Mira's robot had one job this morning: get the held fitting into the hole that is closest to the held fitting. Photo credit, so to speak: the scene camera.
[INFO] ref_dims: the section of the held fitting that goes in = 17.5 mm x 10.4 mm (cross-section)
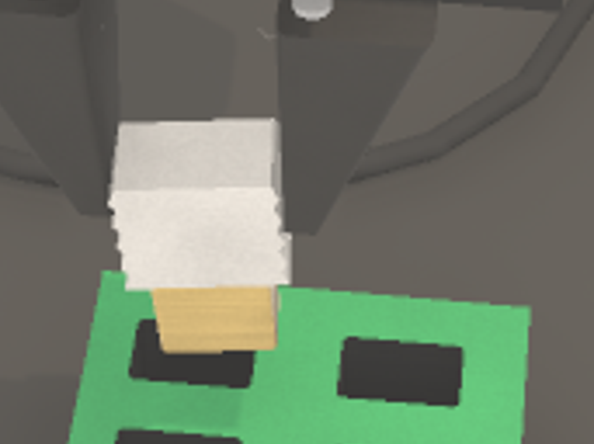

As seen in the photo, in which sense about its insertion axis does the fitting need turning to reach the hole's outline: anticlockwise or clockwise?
clockwise
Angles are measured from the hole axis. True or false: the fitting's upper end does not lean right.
true
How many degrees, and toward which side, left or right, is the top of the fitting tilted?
5 degrees, left
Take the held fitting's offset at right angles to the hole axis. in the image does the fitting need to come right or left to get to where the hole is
left
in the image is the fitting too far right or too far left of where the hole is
too far right
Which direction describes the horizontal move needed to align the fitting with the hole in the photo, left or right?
Left
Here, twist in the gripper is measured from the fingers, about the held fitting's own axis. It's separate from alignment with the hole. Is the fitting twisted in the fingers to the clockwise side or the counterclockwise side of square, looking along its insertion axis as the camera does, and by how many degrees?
the counterclockwise side, 5 degrees
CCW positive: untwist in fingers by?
-5°
